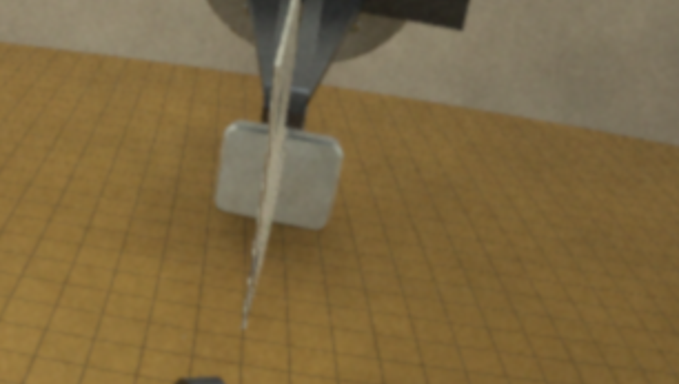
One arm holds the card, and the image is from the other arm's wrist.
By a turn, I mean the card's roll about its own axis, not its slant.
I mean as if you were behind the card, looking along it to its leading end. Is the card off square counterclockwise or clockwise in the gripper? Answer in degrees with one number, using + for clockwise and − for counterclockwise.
3
